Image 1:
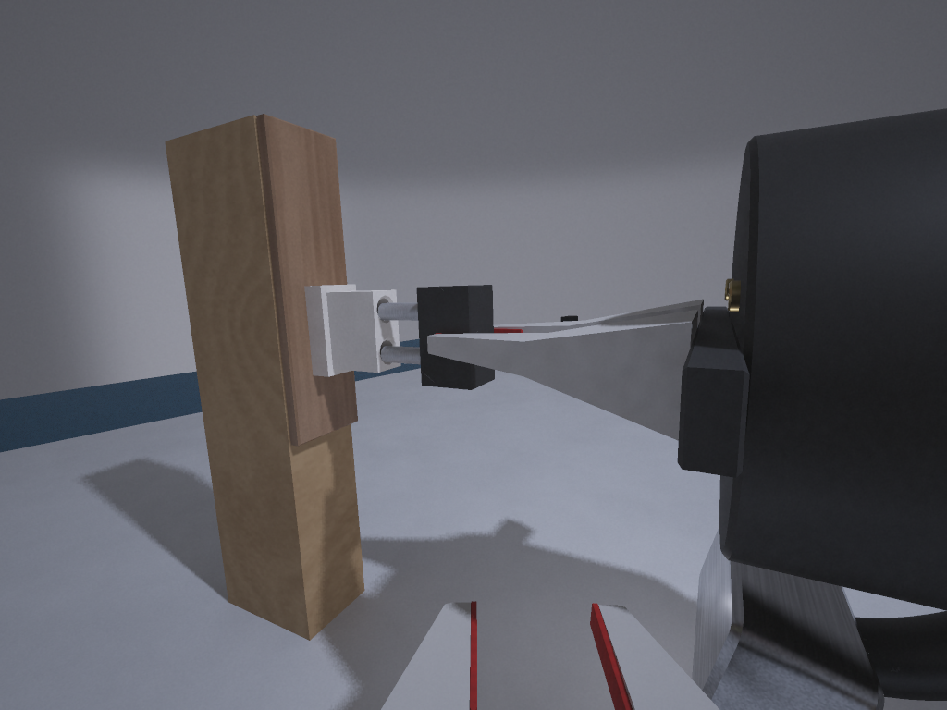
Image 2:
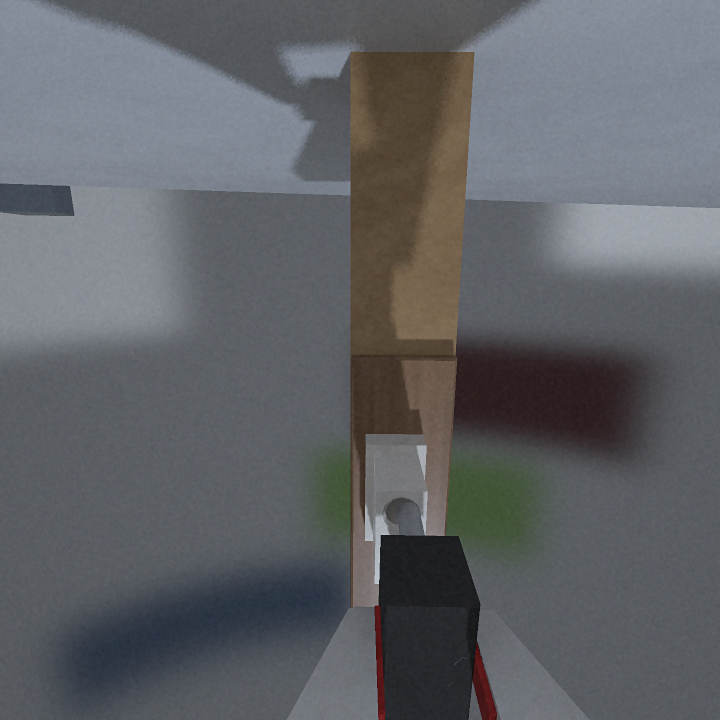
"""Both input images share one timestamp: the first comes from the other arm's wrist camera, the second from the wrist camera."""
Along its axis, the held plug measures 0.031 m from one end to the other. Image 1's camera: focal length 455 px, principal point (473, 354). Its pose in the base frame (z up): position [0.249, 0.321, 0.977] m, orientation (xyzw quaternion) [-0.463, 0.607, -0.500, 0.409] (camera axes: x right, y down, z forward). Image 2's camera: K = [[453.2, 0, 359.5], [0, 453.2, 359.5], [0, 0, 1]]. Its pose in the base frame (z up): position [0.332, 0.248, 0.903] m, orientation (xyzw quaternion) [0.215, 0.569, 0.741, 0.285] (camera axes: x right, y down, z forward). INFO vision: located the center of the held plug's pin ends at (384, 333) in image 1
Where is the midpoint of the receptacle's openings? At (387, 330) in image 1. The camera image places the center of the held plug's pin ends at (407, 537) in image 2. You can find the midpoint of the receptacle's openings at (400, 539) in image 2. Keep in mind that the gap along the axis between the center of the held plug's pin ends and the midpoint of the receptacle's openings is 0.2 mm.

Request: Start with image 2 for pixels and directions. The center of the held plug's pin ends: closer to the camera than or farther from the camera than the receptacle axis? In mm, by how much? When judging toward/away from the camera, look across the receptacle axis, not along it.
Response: 0.3 mm closer
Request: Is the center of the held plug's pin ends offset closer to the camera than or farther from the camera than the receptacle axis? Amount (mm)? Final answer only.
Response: 0.3 mm closer
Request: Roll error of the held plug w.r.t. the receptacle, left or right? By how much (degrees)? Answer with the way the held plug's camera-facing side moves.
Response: 1 degree right
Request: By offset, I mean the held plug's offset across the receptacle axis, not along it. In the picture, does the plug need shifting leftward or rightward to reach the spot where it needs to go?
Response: It needs shifting leftward.
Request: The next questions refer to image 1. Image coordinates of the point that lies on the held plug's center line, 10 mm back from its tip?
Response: (414, 333)
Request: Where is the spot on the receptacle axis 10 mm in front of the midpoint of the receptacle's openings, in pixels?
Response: (416, 331)
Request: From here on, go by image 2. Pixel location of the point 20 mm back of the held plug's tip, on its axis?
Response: (418, 614)
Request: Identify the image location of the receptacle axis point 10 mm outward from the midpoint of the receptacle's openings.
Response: (404, 573)
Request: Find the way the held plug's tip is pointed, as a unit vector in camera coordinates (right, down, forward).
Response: [0.00, -0.26, 0.96]
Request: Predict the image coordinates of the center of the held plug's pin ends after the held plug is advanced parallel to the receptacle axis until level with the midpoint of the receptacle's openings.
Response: (407, 536)
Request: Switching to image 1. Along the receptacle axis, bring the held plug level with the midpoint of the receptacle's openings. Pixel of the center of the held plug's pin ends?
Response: (384, 333)
